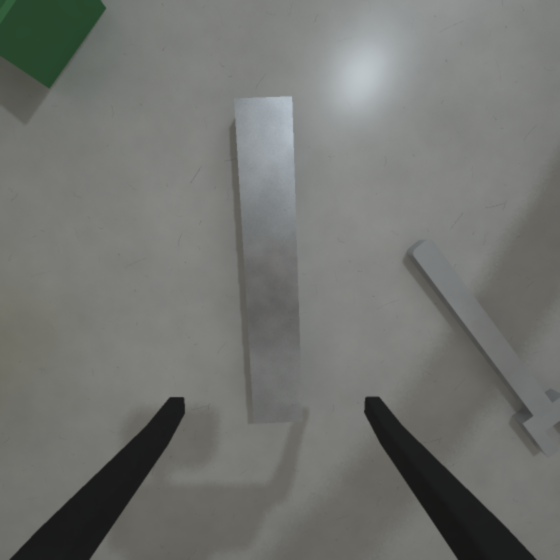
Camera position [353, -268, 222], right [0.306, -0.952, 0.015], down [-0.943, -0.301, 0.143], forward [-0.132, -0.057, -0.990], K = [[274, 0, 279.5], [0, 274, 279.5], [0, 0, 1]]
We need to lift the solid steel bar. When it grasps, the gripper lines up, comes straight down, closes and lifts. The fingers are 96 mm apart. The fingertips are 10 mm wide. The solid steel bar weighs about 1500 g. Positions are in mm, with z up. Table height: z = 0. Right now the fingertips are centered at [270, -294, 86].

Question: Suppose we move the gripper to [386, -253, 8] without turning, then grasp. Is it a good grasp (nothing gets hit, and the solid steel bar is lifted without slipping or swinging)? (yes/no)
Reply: no
